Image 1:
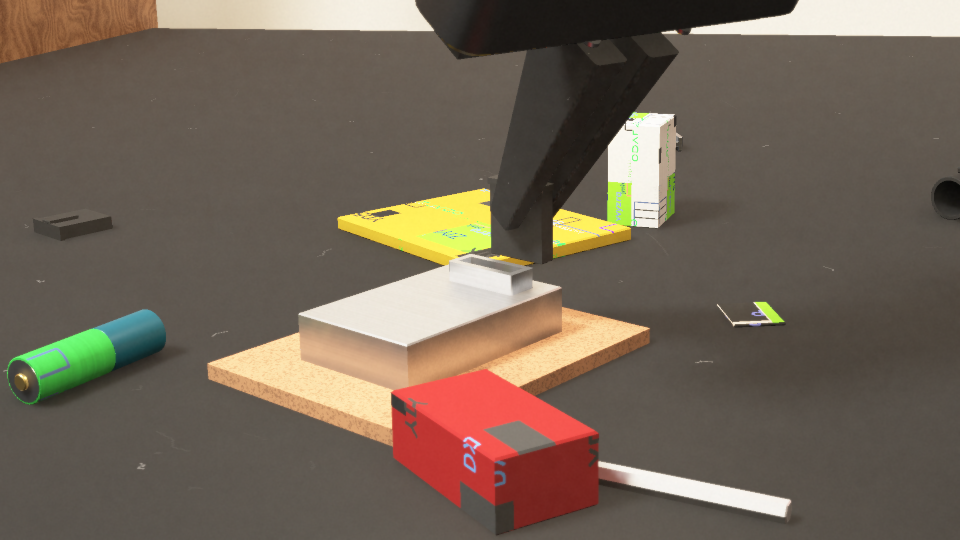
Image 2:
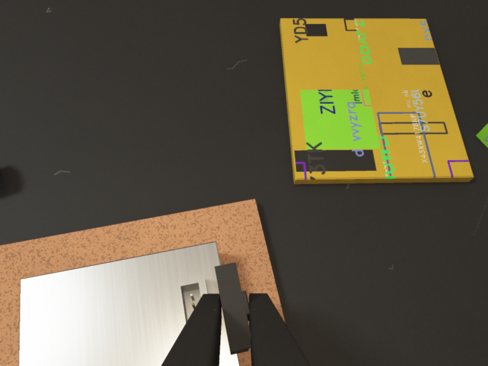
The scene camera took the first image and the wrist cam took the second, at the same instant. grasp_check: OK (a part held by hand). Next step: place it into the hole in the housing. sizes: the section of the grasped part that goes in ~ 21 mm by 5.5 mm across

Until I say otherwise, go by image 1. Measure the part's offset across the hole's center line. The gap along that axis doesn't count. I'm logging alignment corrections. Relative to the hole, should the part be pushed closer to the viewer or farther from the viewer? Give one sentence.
It should be pushed closer to the viewer.

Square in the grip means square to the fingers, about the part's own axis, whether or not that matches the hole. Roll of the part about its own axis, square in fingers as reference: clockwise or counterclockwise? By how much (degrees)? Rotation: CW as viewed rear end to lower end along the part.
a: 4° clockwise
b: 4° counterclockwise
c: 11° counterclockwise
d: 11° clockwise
c

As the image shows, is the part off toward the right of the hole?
Yes

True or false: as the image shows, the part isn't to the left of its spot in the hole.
True
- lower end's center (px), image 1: (521, 257)
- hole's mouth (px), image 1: (490, 264)
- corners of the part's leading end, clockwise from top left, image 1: (491, 253), (502, 250), (552, 260), (541, 264)
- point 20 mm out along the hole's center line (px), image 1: (489, 202)
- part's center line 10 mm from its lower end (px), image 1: (521, 226)
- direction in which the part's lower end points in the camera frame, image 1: [0.02, 0.96, 0.28]
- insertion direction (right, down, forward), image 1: [0.02, 0.96, 0.28]
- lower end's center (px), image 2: (232, 318)
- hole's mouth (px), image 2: (194, 317)
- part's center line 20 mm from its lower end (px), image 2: (233, 308)
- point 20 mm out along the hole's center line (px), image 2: (189, 306)
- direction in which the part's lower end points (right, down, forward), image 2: [-0.03, 0.44, 0.90]
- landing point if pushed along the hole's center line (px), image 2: (232, 318)
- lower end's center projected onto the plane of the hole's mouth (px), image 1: (521, 257)
